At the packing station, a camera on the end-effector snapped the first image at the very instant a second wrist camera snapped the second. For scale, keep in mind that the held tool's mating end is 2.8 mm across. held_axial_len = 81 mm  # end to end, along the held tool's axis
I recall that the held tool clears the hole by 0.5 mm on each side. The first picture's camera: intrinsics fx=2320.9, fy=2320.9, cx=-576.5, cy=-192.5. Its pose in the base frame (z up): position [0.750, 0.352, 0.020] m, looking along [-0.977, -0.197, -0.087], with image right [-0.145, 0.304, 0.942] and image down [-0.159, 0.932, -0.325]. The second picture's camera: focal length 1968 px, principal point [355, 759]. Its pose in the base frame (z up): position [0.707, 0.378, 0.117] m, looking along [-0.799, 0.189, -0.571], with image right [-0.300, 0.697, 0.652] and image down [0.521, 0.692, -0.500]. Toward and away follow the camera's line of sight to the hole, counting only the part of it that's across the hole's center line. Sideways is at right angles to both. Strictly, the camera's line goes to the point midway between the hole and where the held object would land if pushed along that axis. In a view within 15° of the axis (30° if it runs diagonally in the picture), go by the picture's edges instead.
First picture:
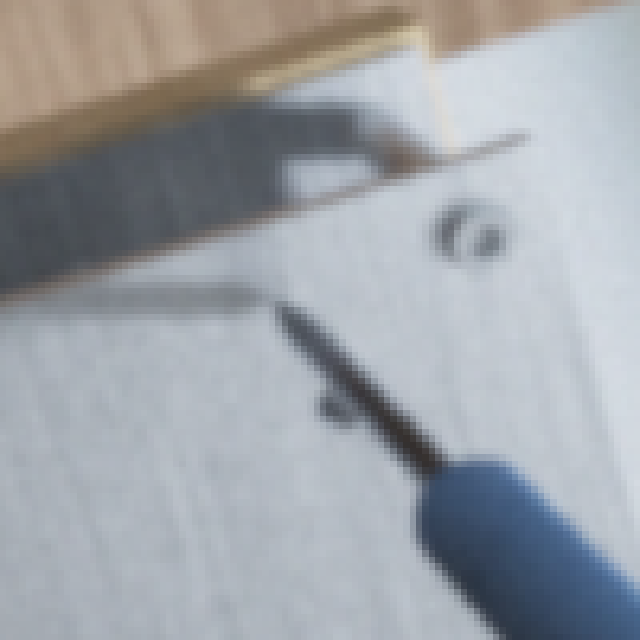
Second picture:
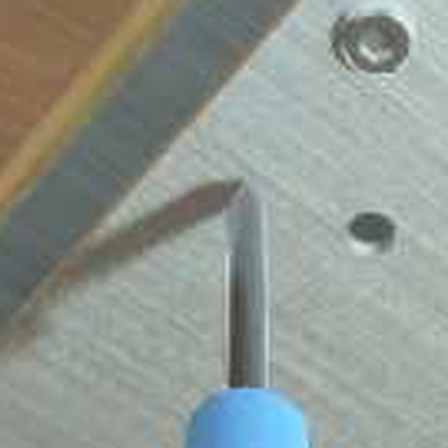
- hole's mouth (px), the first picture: [342, 408]
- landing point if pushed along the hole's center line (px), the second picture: [246, 180]
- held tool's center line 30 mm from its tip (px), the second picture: [246, 438]
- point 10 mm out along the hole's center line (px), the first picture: [397, 479]
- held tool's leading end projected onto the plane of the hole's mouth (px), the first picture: [274, 300]
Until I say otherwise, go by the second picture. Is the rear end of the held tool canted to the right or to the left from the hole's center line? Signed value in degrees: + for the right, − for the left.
+2
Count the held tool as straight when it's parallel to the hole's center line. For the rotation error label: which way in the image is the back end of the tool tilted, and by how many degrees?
Right, 2°
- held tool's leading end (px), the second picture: [246, 182]
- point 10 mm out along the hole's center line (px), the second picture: [371, 316]
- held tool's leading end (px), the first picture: [275, 301]
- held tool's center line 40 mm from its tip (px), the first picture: [563, 611]
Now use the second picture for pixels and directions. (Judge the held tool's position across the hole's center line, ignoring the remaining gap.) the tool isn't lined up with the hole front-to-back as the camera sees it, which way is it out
forward, toward the camera
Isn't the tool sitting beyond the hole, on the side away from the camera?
No
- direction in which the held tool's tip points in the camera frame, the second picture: [-0.04, -0.73, 0.68]
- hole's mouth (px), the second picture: [370, 234]
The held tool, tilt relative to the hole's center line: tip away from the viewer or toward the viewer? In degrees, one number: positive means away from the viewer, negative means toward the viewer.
+2
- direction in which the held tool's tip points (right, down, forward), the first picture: [-0.03, -0.22, 0.98]
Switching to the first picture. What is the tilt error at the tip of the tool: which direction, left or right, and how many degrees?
Left, 3°
